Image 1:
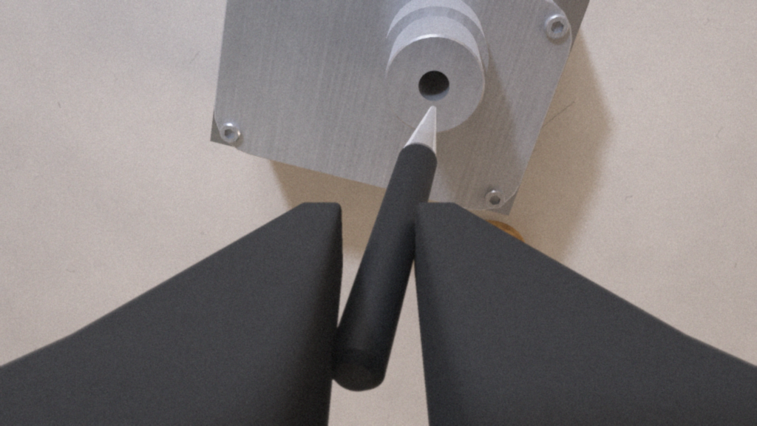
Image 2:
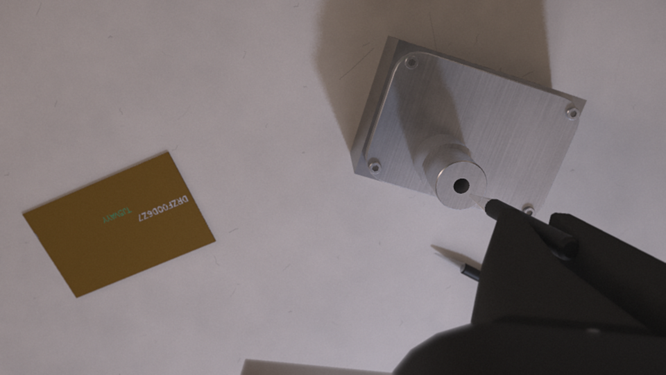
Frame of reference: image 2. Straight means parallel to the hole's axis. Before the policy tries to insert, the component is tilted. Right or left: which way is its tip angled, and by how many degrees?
Left, 6.9 degrees

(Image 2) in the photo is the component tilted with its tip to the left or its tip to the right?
left

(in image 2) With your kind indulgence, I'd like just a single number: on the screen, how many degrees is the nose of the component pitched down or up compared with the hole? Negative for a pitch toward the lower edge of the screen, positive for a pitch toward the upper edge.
-6.5°

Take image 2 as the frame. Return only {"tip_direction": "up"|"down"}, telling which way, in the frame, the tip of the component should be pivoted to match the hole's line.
{"tip_direction": "up"}

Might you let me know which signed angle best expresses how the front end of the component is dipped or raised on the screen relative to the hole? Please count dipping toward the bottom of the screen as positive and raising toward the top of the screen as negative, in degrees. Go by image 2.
+6.5°
